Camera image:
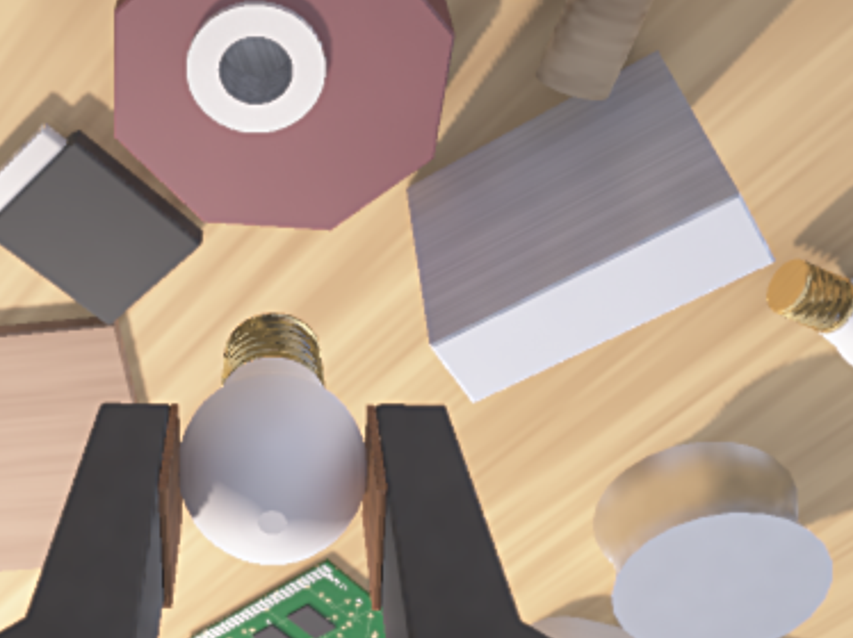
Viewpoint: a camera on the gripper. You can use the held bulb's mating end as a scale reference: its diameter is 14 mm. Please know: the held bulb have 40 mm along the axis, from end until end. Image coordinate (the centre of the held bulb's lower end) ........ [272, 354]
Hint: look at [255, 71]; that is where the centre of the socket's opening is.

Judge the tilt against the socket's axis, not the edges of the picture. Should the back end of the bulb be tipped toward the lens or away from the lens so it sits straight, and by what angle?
Away from the lens, 11°
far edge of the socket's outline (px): [254, 105]
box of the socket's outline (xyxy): [218, 36, 293, 104]
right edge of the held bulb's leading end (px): [320, 356]
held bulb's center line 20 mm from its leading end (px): [272, 429]
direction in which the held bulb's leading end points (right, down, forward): [0.02, -0.43, 0.90]
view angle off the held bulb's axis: 28°
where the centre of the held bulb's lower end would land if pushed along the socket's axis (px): [277, 71]
